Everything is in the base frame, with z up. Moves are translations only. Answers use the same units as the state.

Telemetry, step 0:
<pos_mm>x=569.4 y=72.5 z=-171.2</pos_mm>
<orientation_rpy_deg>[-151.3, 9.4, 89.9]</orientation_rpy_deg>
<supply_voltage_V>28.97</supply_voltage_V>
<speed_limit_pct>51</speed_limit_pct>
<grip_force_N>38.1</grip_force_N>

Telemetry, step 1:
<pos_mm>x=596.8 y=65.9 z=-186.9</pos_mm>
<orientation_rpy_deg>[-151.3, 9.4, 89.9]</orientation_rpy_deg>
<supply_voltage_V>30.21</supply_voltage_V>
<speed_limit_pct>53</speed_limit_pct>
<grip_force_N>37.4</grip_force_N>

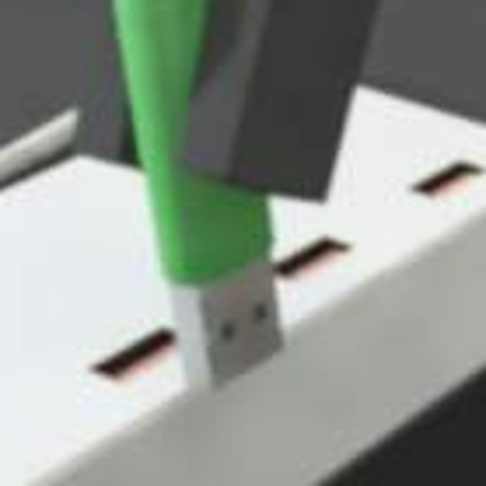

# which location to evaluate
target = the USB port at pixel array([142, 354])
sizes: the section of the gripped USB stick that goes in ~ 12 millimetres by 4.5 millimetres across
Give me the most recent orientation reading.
[-151.3, 9.4, 89.9]

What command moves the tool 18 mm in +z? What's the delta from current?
x=0.0 y=0.0 z=18.0

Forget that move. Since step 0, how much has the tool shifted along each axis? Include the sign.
x=27.4 y=-6.6 z=-15.7
